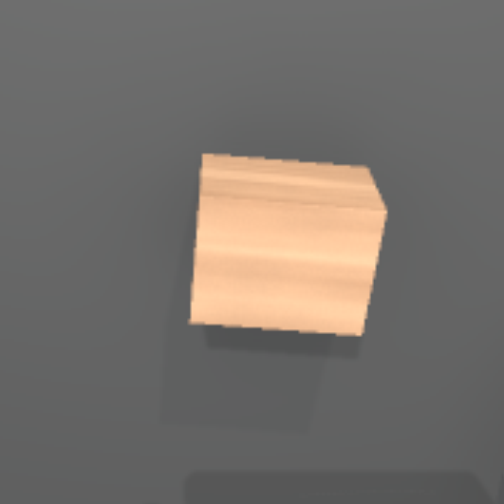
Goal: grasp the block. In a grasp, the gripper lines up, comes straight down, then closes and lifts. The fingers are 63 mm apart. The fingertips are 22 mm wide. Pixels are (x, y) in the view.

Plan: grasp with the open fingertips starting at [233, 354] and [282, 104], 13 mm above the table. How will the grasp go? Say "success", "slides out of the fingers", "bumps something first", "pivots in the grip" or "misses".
success
